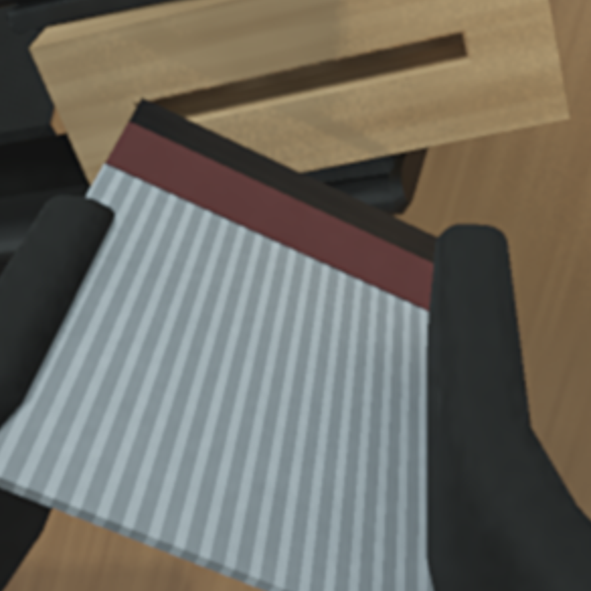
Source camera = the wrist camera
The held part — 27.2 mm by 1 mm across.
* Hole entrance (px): x=298, y=83
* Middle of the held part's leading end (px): x=298, y=177
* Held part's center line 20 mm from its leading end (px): x=263, y=342
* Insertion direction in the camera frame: [0.07, -0.50, 0.86]
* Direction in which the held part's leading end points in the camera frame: [0.07, -0.50, 0.86]
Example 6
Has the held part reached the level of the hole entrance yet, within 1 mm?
No
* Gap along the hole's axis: 0.0089 m
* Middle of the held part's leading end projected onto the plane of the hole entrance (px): x=309, y=125
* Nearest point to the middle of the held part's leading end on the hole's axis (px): x=286, y=132
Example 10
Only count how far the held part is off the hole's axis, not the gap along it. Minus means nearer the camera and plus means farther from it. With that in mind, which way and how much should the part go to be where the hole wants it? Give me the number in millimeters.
-3.7 mm
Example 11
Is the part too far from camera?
Yes
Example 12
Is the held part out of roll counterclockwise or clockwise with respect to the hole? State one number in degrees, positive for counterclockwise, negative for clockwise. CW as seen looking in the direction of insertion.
-42
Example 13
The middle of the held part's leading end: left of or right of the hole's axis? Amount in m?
0.0018 m right
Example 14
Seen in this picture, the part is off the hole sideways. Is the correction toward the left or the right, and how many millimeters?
Toward the left, 1.8 mm
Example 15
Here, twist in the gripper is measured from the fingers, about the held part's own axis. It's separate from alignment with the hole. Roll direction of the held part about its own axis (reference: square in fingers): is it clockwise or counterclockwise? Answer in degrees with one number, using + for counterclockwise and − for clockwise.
-25
